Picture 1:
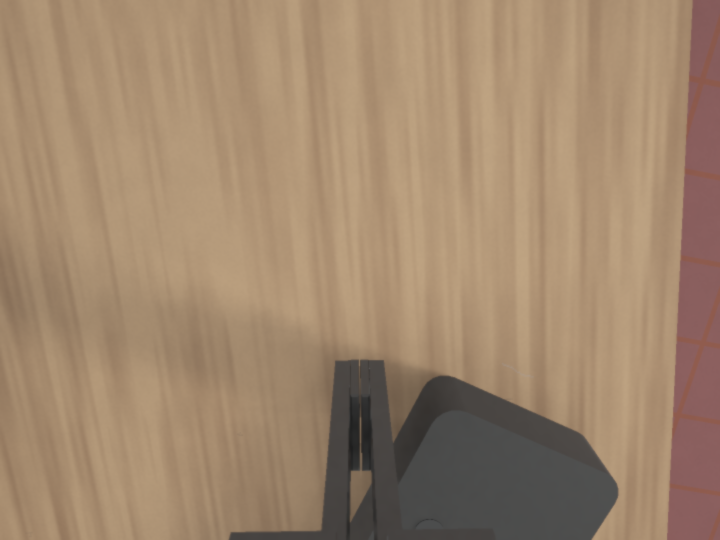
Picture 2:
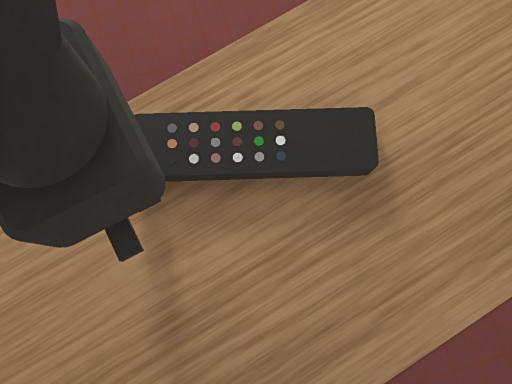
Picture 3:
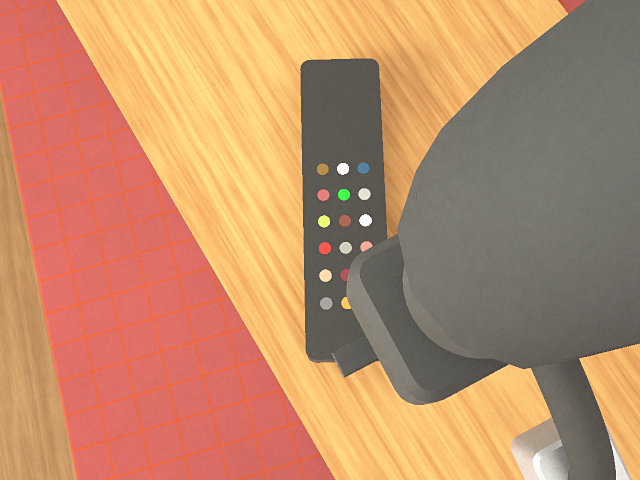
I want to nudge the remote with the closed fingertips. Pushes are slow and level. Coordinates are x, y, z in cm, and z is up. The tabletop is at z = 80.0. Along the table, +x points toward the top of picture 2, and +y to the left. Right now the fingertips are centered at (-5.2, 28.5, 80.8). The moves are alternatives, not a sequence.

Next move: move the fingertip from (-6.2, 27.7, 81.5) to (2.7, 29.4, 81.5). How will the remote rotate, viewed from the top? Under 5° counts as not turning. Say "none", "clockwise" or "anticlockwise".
clockwise

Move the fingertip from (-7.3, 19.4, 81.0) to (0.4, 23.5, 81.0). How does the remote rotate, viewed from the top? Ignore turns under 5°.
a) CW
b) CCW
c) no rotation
a

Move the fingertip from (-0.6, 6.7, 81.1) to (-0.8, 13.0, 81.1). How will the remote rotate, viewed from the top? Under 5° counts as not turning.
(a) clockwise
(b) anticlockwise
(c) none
c

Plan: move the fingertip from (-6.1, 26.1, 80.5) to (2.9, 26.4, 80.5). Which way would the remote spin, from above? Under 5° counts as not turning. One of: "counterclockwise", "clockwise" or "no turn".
clockwise

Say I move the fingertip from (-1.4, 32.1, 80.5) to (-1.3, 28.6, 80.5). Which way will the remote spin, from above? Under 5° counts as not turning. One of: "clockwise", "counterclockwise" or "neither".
neither

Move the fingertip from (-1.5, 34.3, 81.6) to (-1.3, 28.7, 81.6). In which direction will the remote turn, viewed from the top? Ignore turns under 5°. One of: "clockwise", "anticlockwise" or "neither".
neither
